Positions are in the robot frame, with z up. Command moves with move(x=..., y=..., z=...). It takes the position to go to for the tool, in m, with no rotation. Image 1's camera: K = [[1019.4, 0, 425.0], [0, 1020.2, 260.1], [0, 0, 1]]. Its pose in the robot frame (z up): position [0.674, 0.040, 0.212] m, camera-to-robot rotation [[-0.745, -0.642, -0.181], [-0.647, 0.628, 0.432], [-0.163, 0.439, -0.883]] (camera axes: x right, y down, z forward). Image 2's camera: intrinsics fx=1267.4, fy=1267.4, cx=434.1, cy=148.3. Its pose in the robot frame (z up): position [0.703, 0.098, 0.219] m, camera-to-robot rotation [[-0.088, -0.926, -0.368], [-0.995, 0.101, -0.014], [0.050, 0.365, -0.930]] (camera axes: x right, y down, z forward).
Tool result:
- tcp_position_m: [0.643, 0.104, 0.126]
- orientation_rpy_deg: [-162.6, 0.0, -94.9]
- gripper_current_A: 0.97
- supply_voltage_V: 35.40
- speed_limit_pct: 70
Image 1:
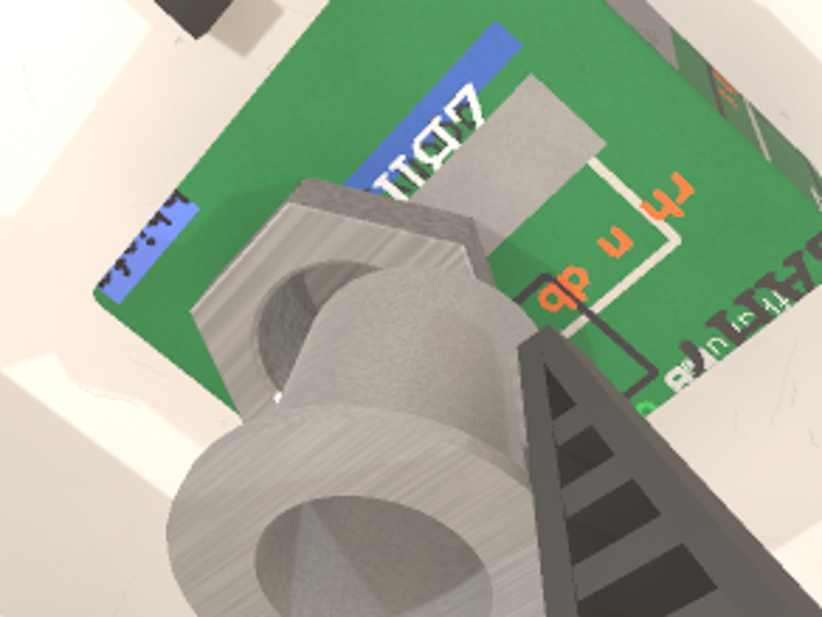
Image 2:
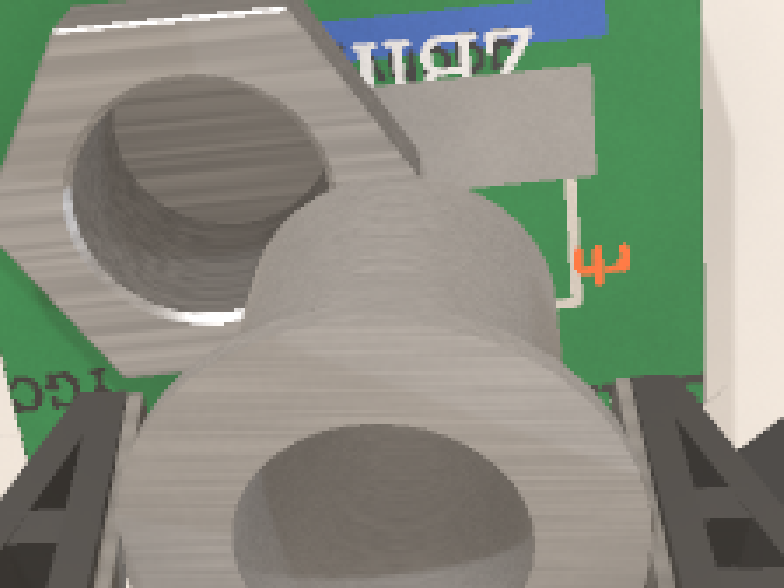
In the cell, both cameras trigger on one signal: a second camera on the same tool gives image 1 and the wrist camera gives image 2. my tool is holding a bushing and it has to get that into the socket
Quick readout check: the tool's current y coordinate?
0.104 m
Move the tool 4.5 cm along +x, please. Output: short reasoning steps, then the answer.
Now at [0.643, 0.104, 0.126]
Move by [0.045, 0.000, 0.000]
x: 0.643 + 0.045 = 0.688
y: 0.104 + 0.000 = 0.104
z: 0.126 + 0.000 = 0.126
Answer: move(x=0.688, y=0.104, z=0.126)
